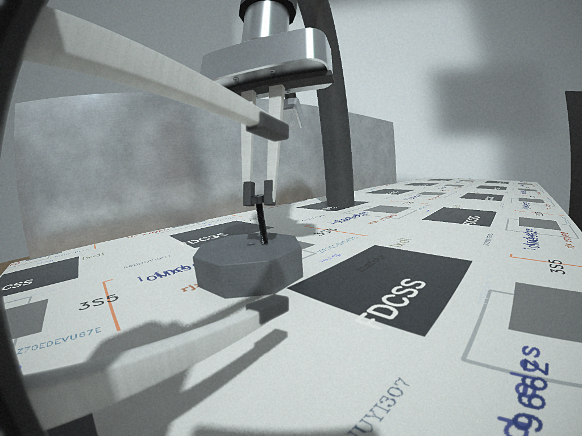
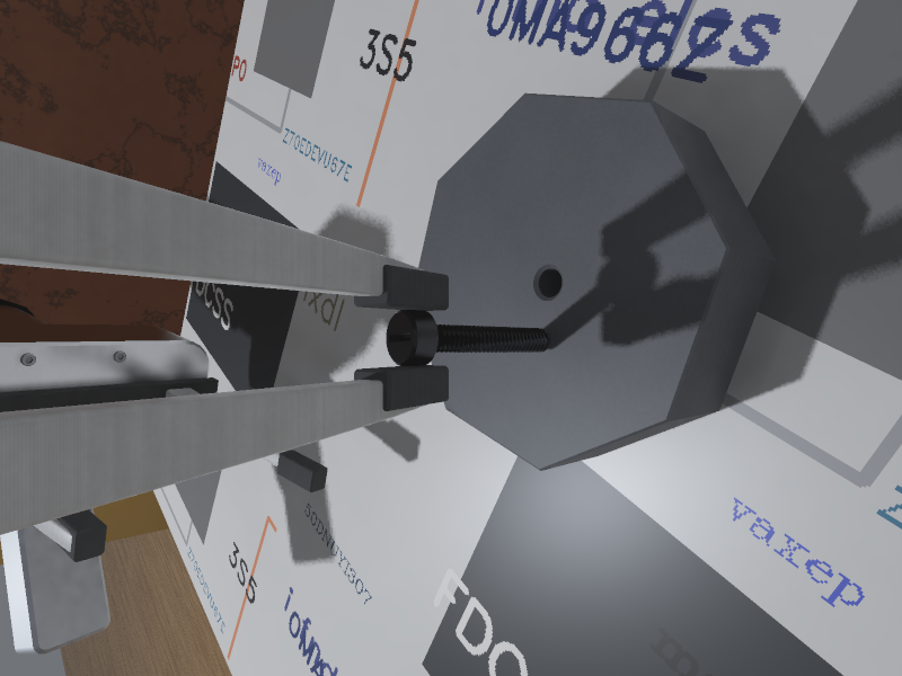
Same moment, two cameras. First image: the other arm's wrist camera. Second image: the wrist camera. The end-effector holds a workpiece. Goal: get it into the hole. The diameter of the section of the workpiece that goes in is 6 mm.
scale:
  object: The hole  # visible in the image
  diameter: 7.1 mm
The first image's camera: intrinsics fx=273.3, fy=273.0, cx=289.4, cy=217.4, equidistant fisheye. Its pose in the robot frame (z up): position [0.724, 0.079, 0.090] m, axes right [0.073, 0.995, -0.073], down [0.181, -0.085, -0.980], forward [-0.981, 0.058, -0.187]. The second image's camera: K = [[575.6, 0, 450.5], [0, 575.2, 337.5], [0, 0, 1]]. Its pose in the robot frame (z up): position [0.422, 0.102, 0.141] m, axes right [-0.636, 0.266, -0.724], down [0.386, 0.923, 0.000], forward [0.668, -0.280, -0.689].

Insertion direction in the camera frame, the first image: [0.07, 0.98, 0.19]
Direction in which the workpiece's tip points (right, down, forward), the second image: [0.79, 0.01, 0.61]
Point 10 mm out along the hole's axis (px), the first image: (249, 232)
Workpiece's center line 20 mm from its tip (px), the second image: (479, 339)
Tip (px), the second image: (541, 340)
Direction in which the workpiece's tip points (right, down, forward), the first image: [0.12, 0.95, 0.28]
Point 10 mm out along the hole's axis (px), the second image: (521, 279)
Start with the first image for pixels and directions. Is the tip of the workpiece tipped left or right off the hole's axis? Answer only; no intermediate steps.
Right
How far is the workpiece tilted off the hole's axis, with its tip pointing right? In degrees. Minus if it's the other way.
3.4
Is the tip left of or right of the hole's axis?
Right
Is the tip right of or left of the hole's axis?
Right
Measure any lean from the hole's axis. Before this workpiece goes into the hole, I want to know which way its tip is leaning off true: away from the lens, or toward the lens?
Away from the lens
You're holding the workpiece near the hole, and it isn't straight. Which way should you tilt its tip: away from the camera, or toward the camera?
toward
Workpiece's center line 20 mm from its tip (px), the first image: (261, 220)
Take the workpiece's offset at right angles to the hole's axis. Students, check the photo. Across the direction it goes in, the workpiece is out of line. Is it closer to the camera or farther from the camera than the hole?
Closer
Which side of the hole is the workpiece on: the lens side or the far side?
the lens side
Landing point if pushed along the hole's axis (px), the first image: (265, 244)
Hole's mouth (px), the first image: (250, 244)
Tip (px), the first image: (265, 242)
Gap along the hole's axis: 2 mm
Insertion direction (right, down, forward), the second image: [0.72, 0.00, 0.69]
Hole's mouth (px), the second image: (547, 282)
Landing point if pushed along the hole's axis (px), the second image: (545, 340)
